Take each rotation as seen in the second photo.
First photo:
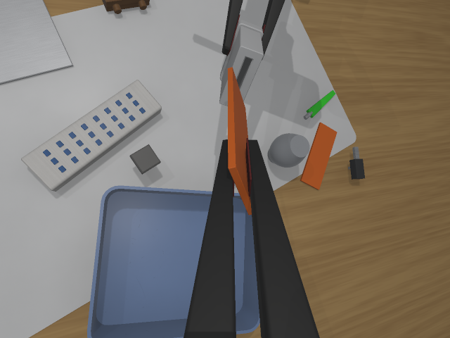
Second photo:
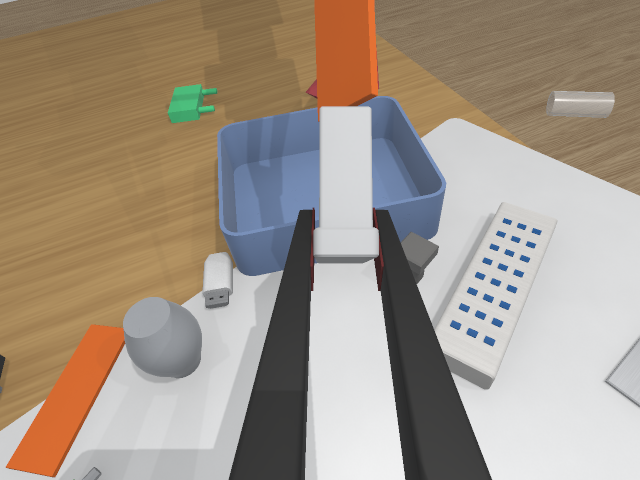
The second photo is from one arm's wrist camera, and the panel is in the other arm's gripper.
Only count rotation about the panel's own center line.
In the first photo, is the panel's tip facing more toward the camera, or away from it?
Away

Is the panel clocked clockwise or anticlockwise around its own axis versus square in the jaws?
Clockwise
